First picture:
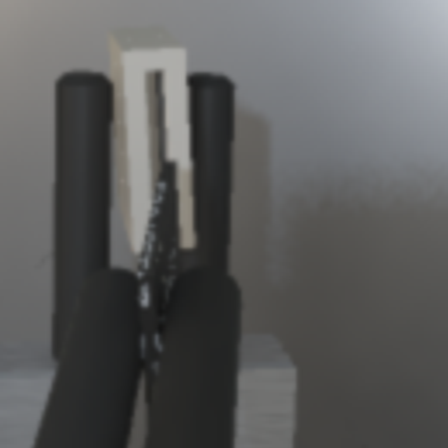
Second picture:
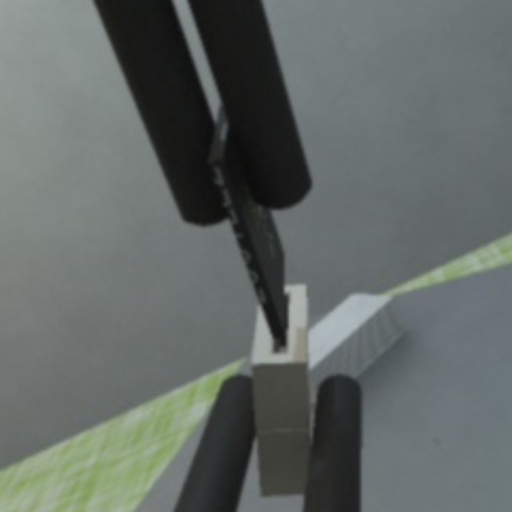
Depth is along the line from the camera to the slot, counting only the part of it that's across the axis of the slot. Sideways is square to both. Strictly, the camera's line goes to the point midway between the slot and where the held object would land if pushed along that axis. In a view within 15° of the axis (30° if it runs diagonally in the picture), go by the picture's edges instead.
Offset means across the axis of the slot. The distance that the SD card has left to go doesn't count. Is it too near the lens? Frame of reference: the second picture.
Yes

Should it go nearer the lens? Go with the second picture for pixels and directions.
No

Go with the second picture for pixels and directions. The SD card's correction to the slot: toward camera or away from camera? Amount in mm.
Away from camera, 10.1 mm.

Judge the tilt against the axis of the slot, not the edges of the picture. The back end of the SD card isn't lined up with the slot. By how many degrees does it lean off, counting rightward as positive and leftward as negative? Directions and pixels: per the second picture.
-13.0°

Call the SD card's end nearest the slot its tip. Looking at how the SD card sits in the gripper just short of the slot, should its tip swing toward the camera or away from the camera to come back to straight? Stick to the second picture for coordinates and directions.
Its tip should swing 10.3° toward the camera.

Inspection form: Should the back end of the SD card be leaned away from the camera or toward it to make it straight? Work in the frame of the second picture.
The back end should be leaned 10.3° away from the camera.

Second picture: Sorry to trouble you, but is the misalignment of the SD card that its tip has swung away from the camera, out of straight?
Yes
